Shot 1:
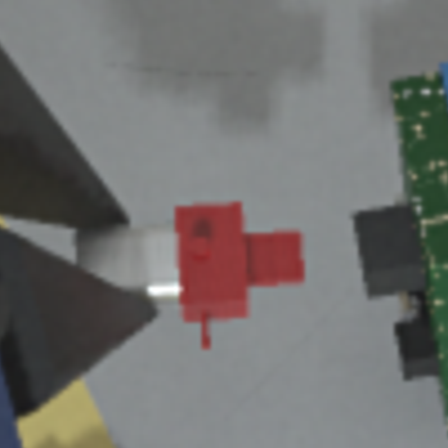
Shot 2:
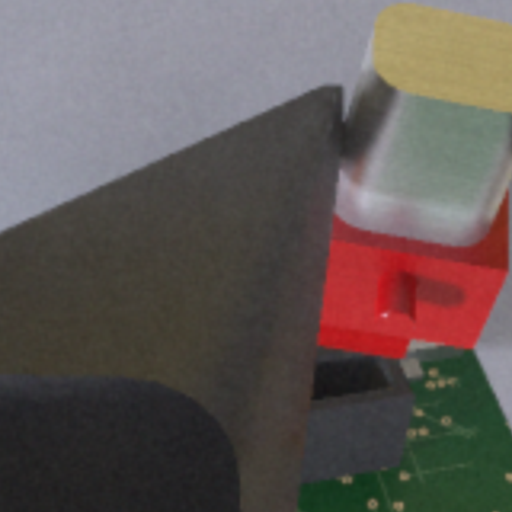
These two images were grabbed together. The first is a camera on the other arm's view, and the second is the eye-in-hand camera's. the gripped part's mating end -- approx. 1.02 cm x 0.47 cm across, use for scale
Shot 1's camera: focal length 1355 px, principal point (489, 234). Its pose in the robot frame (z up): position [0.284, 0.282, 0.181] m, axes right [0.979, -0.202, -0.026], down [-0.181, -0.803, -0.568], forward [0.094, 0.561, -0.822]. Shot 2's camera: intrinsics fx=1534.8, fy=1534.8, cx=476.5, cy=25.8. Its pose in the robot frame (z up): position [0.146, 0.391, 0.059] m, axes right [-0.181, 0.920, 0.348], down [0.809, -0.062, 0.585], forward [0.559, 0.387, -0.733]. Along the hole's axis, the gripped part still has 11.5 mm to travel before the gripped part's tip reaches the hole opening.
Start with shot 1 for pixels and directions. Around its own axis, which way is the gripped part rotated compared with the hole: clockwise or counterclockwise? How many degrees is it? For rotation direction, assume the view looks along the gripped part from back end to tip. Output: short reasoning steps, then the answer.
Across its tip, its midline runs from (300, 234) to (304, 279)
Matched to the hole, that would run from (300, 237) to (304, 276)
So it's rolled about 19° clockwise
=> clockwise, 19°
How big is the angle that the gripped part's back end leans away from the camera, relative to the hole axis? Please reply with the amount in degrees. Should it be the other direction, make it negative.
-6
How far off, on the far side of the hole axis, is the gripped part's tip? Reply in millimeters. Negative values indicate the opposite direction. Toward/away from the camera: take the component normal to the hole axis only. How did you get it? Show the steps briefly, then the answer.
Shot 1: tip at (302, 256), hole at (359, 256)
Shot 2: tip at (359, 335), hole at (340, 374)
Let g be the gap along the axis, d the offset away from shot 1's camera, and s the offset downward in shot 1
s ≈ -2.0 mm
In shot 1 it looks 11.5 mm out along the axis: 1.0 g = 11.5
In shot 2 it looks 4.5 mm out along the axis: 0.68 g + 0.73 d + 0.13 s = 4.5
Solving: g = 11.5 mm, d = -4.2 mm
=> -4.2
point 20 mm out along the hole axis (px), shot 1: (265, 273)
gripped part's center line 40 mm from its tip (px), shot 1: (102, 270)
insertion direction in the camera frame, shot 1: [0.98, -0.18, 0.09]
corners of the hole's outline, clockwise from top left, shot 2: (289, 363), (377, 350), (390, 384), (301, 398)
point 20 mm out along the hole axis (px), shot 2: (363, 250)
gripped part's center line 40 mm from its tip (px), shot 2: (448, 90)
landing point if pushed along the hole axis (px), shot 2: (345, 404)
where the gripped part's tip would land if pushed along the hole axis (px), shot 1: (357, 246)
